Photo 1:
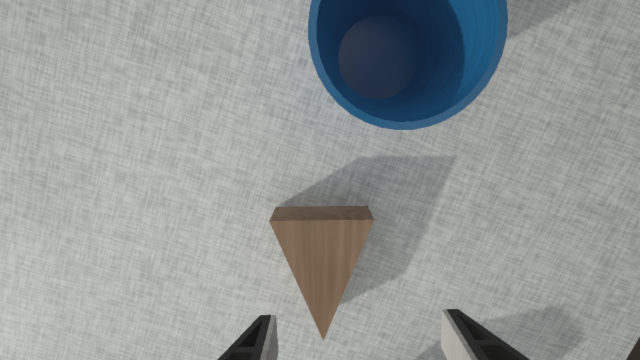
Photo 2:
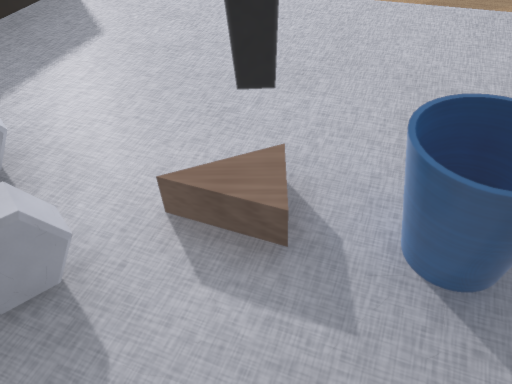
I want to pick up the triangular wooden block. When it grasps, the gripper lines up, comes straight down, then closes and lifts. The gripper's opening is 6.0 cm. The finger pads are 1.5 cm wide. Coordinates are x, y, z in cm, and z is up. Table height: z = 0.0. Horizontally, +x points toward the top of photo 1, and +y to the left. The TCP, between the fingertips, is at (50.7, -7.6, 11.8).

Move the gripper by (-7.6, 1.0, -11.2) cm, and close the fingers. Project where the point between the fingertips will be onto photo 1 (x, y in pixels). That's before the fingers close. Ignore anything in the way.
(326, 329)

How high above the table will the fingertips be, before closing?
0.6 cm

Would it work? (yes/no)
no
